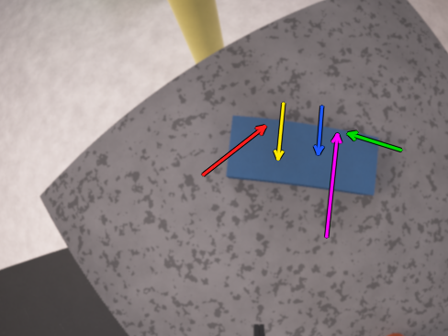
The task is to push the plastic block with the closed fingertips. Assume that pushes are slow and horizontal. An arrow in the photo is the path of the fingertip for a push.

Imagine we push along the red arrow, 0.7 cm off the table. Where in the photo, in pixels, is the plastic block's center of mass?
(303, 156)

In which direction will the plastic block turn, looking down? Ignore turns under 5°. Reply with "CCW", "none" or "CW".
CW
